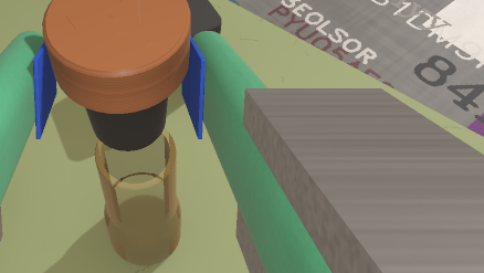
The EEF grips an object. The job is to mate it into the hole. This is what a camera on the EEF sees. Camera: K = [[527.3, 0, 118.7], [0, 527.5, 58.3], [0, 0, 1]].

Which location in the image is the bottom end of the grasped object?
(128, 118)
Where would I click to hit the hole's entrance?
(135, 151)
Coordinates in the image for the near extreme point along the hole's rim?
(139, 183)
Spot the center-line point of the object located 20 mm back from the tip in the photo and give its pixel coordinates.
(123, 78)
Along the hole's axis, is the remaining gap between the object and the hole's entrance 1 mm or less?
No
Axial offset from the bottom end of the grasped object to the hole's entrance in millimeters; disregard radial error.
42.1 mm
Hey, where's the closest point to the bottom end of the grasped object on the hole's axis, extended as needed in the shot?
(127, 85)
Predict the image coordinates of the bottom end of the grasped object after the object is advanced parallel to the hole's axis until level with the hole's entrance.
(136, 181)
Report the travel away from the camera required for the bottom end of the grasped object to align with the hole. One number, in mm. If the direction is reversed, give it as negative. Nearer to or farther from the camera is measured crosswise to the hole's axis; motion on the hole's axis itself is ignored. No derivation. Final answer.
12.3
